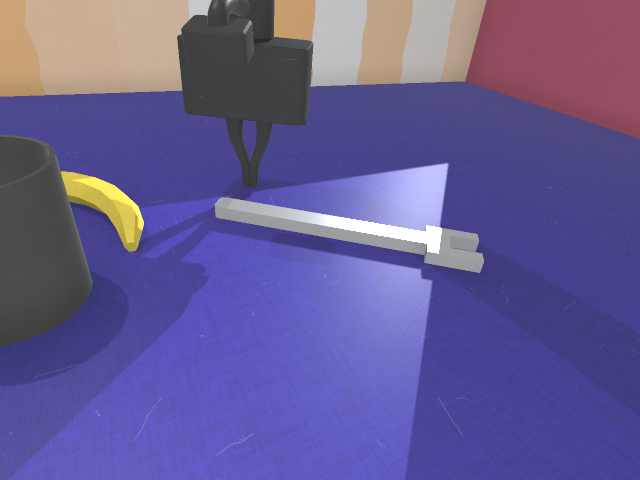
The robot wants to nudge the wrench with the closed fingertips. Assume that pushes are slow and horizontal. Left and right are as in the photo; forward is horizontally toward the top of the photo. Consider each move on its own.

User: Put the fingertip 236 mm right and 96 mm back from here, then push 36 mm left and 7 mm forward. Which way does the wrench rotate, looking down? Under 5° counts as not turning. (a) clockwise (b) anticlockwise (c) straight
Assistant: c

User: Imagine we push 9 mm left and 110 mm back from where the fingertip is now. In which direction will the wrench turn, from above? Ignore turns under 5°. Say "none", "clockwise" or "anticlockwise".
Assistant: anticlockwise

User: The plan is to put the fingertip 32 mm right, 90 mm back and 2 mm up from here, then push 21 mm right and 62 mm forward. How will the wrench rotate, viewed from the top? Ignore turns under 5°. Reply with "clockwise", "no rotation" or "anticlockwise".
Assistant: clockwise

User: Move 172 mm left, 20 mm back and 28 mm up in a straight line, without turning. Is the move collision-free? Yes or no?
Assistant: Yes

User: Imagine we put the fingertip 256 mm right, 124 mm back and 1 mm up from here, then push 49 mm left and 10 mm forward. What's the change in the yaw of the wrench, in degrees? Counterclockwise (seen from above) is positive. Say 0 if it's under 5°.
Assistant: 0

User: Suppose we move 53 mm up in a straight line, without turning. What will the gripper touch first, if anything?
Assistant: Nothing

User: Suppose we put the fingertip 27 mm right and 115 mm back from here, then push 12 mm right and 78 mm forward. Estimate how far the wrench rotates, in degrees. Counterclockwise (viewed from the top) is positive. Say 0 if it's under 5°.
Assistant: -17

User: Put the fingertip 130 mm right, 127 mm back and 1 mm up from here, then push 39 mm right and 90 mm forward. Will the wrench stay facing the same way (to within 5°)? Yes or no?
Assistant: No

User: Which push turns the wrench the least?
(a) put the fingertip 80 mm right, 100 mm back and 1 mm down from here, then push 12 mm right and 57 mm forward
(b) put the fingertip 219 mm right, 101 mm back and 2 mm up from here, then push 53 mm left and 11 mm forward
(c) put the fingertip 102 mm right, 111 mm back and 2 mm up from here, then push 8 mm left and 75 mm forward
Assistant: (b)

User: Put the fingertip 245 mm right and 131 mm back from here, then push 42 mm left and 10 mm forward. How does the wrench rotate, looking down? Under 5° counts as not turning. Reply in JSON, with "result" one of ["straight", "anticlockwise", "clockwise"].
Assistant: {"result": "straight"}
